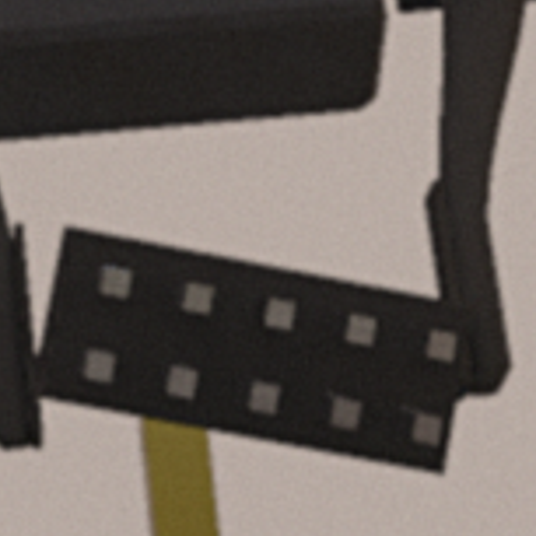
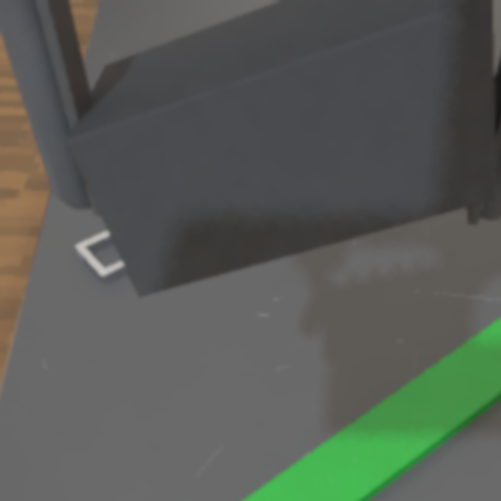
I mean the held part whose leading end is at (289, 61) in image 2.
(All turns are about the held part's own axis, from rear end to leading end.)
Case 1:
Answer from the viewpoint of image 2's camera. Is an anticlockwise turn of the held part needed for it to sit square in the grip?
No

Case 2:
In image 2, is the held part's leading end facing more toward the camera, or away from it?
Away
